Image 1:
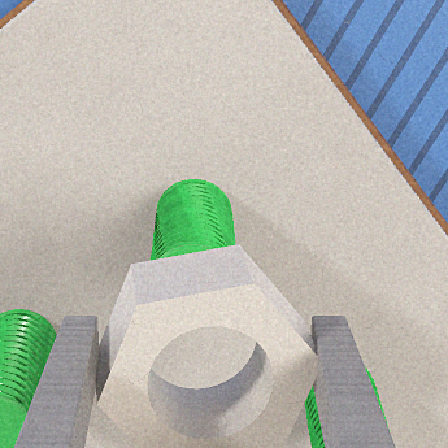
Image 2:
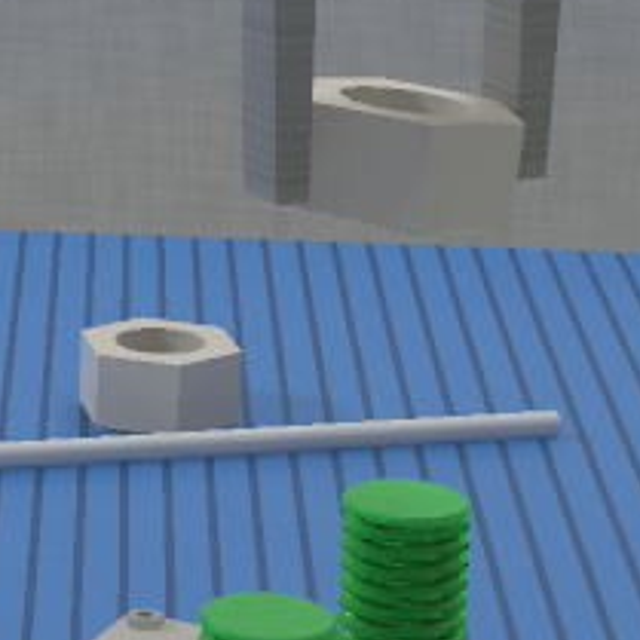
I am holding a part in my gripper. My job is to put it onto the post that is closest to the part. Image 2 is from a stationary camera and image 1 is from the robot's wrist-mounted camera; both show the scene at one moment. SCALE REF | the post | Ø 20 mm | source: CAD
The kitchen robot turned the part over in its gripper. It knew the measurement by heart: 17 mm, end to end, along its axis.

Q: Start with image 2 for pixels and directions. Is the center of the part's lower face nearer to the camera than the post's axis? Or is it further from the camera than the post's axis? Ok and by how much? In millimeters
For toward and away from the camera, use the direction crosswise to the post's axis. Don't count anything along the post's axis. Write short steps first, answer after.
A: Image 2: leading end at (390, 206), post at (406, 498)
Image 1: leading end at (199, 337), post at (192, 287)
Let g be the gap along the axis, d the offset away from image 2's camera, and s the offset to the right in image 2
s ≈ -4.0 mm
In image 2 it looks 44.8 mm out along the axis: 0.95 g + 0.33 d = 44.8
In image 1 it looks 8.6 mm out along the axis: 0.39 g - 0.78 d + 0.49 s = 8.6
Solving: g = 44.2 mm, d = 8.6 mm
Answer: 8.6 mm further
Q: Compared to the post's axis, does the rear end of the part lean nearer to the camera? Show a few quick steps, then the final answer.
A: If it were straight, the part would be seen about 75° from end-on
It's seen about 79° from end-on
Its rear end leans 79 - 75 = 4° further from the camera, so its leading end points nearer to the camera
Answer: No
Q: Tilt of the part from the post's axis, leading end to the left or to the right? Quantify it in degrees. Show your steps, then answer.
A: Leading end at (390, 206)
10 mm back along its center line: (399, 144)
If it were straight, that would be at (393, 144)
The difference has a component of 6.7 px to the right
At about 6.69 px/mm, that's 6.7 / 6.69 = 1.0 mm
Its rear end leans asin(1.0 / 10) = 6° that way, so its leading end points to the left
Answer: 6° left
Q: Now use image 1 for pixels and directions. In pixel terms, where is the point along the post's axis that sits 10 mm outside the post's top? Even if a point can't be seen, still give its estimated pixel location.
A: (192, 306)
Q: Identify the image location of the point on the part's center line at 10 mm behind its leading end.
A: (205, 363)
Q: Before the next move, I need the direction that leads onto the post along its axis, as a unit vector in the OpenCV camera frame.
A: [0.00, -0.37, 0.93]
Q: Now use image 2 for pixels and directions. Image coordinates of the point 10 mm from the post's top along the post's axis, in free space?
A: (408, 436)
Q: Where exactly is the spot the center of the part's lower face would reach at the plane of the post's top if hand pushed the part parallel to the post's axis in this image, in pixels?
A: (380, 478)
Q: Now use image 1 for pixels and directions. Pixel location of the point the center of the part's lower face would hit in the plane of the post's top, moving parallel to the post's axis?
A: (199, 246)
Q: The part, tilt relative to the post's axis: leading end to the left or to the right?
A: Left
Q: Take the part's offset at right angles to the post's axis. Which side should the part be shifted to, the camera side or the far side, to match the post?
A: The far side, 9.6 mm.
